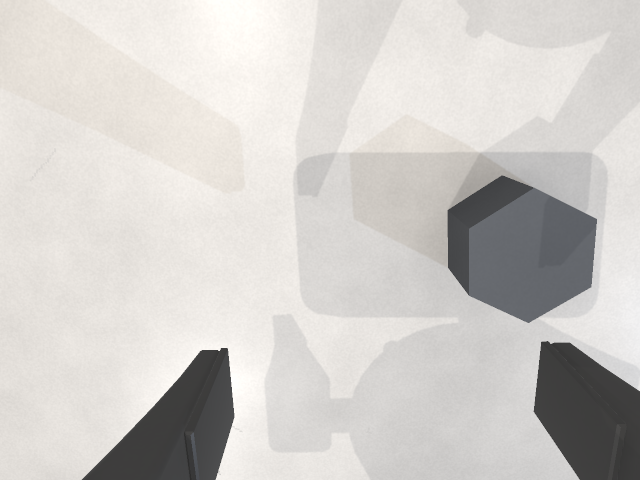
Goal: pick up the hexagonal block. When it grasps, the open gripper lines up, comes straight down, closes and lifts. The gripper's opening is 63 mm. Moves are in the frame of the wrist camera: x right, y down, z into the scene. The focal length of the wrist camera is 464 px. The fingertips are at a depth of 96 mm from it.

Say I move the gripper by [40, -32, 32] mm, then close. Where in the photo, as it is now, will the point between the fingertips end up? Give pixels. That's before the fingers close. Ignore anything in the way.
[512, 227]

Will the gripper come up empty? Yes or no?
No
